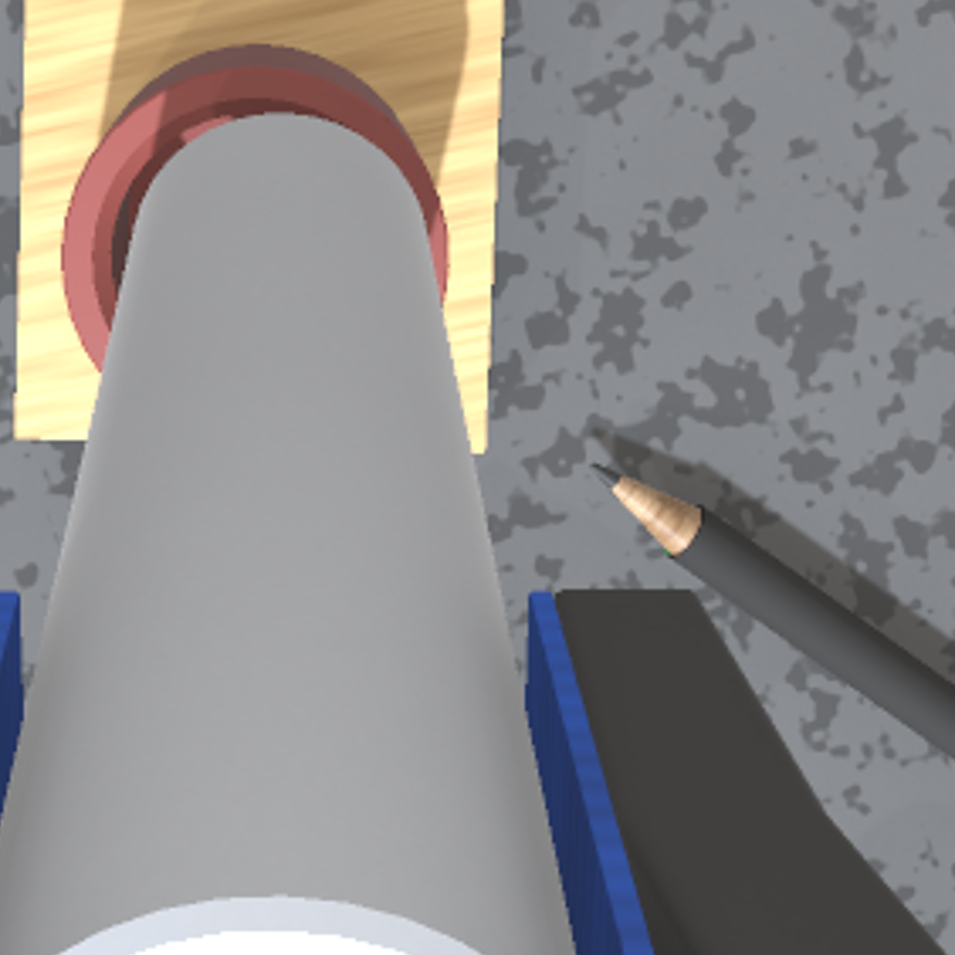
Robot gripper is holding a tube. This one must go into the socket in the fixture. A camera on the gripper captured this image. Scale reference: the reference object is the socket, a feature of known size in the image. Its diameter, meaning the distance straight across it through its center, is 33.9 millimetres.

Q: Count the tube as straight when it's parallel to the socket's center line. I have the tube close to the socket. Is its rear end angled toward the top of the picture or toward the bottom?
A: Bottom

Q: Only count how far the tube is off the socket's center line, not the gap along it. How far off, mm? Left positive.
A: -3 mm

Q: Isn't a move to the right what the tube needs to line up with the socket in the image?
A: No

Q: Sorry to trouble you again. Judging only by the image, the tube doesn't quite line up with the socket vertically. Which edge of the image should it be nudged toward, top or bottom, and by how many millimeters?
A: Bottom, 2 mm

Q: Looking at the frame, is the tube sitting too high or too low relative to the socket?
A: Too high

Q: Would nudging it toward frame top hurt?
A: Yes
